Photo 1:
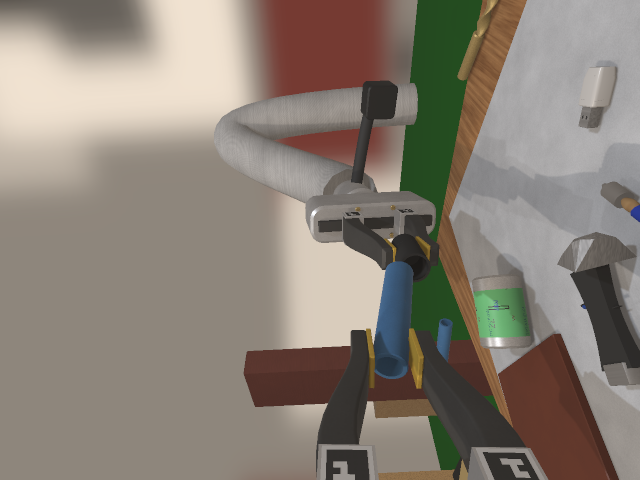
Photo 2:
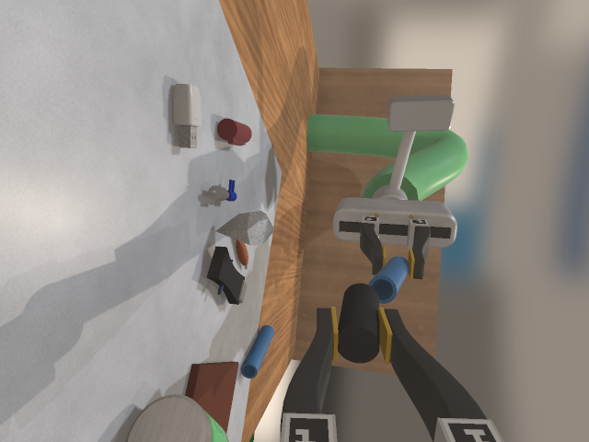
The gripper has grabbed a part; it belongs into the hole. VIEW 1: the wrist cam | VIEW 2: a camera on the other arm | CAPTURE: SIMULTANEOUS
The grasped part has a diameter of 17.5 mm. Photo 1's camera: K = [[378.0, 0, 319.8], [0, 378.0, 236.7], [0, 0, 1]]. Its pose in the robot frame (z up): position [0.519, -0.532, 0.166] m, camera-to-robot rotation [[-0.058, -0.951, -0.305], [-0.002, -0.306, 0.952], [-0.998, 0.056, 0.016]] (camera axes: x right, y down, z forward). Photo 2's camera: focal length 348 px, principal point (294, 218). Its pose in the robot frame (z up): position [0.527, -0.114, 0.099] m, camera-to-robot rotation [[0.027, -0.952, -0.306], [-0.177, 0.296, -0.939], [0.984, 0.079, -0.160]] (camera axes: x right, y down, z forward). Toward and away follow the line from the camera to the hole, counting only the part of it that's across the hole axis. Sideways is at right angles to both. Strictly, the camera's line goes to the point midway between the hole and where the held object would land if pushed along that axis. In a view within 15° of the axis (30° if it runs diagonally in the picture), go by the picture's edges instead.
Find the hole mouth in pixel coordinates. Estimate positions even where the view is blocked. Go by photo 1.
(414, 268)

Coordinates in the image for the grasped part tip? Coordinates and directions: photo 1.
(399, 272)

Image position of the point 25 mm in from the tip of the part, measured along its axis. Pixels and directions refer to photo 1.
(396, 297)

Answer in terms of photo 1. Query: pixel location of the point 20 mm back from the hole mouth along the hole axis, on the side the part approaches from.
(421, 280)

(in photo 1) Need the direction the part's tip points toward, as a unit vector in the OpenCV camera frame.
[0.24, -0.50, 0.83]

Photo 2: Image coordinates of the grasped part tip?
(382, 289)

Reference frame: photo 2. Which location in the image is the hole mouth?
(361, 299)

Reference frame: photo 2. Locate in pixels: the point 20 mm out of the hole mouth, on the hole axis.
(362, 283)

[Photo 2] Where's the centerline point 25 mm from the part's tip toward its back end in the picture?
(388, 280)

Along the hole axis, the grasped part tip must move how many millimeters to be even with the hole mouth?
11 mm

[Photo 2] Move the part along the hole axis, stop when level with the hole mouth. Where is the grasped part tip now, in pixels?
(382, 299)

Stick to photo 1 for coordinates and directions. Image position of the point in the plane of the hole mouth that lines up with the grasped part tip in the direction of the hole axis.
(396, 266)

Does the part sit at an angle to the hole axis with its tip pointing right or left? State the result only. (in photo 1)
Right

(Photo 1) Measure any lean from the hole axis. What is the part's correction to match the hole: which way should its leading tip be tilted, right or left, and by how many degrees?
Left, 16 degrees

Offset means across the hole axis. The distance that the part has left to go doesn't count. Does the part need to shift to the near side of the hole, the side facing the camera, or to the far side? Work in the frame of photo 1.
far

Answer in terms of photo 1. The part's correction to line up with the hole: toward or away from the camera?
Away

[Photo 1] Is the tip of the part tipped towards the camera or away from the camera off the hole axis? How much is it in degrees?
7° towards
